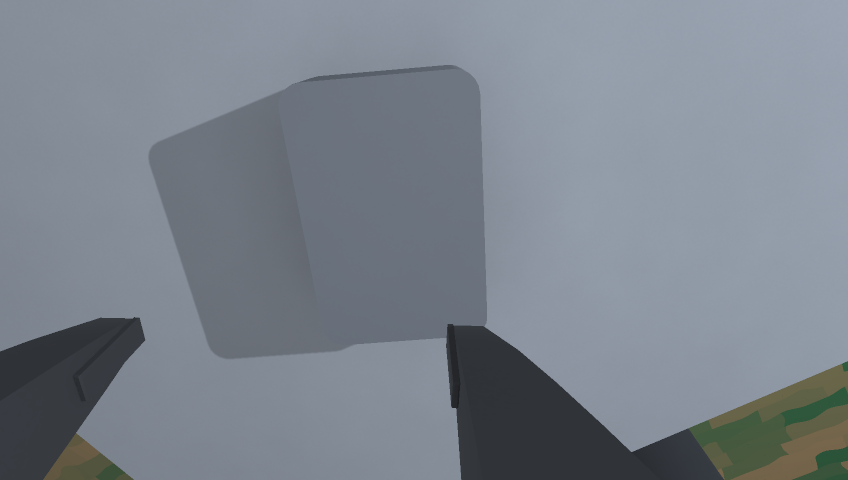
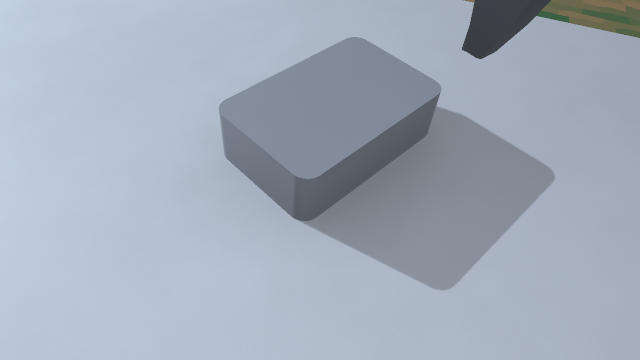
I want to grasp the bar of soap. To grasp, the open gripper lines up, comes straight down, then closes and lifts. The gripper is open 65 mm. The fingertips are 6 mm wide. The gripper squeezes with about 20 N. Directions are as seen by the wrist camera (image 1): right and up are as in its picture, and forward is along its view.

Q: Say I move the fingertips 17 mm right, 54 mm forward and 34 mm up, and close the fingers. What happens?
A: It's held firmly, and lifts cleanly.

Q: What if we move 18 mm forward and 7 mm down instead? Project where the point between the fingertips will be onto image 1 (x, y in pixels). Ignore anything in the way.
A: (315, 345)

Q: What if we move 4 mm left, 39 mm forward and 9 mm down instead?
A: (318, 336)

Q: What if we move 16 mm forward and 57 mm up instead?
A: (314, 91)

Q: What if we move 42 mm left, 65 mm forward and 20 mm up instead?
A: (229, 238)

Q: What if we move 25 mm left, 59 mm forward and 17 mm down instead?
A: (271, 345)

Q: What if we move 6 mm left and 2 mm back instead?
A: (265, 333)

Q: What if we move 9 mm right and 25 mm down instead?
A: (337, 448)
